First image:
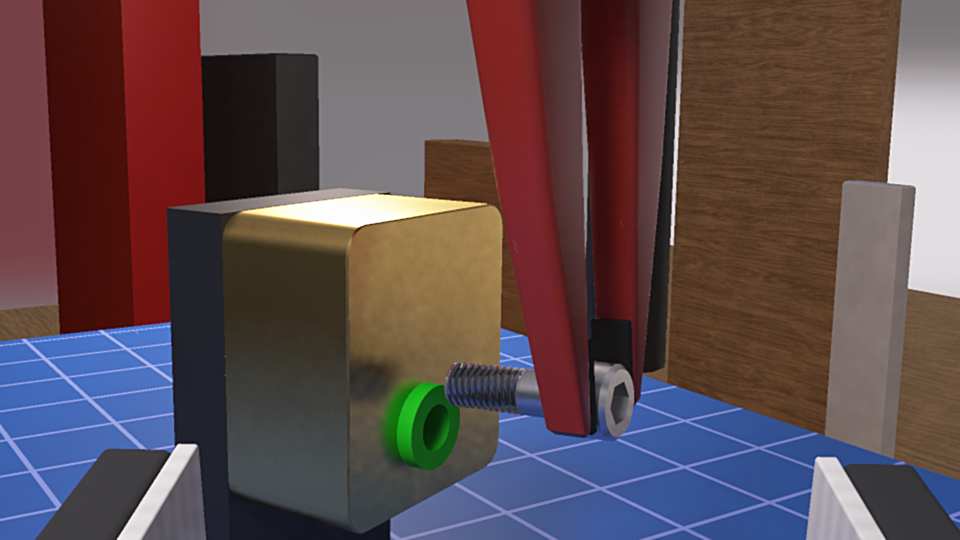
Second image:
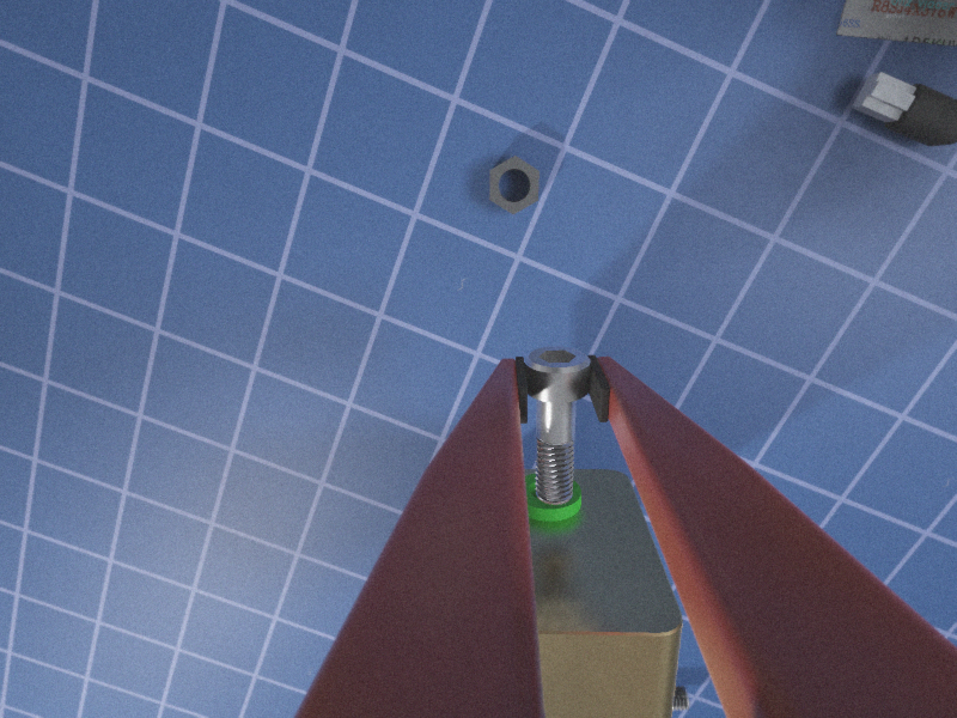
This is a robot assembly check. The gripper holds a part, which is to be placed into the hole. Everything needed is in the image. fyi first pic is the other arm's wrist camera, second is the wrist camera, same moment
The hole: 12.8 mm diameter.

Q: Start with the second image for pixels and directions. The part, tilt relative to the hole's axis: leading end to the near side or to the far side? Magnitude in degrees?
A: Far side, 4 degrees

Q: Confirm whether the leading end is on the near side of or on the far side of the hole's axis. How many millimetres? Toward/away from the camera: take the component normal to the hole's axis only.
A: Near side, 13 mm

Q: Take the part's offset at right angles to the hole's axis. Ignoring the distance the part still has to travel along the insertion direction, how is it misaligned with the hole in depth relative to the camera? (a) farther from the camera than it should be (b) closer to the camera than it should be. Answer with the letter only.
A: b
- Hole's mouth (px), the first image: (436, 427)
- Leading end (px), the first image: (456, 383)
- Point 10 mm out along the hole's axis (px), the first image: (467, 434)
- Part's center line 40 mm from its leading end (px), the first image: (593, 399)
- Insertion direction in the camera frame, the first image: [-0.84, -0.10, 0.53]
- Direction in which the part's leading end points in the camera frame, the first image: [-0.84, -0.04, 0.54]
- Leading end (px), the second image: (554, 494)
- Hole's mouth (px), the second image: (547, 489)
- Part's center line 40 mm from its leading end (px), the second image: (556, 379)
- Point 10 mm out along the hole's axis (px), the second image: (547, 464)
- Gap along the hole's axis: 7 mm
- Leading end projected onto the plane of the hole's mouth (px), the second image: (553, 512)
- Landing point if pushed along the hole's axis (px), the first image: (434, 379)

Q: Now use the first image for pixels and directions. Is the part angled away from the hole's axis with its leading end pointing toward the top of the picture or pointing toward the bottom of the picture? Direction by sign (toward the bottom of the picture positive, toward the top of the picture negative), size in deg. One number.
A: 3
